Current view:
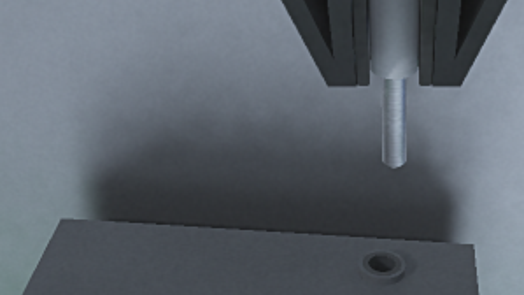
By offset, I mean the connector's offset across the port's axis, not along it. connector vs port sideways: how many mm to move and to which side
0.7 mm, left

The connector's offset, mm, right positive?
0.7 mm

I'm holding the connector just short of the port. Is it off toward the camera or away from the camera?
It's off away from the camera.

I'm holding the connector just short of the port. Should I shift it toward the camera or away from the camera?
I should shift it toward the camera.

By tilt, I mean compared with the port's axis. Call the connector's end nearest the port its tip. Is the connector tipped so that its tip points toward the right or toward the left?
Its tip points toward the right.

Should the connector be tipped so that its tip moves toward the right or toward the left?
Its tip should move toward the left.

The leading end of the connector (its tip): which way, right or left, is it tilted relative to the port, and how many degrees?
Right, 4°

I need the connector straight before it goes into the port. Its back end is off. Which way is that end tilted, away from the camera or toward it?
Toward the camera.
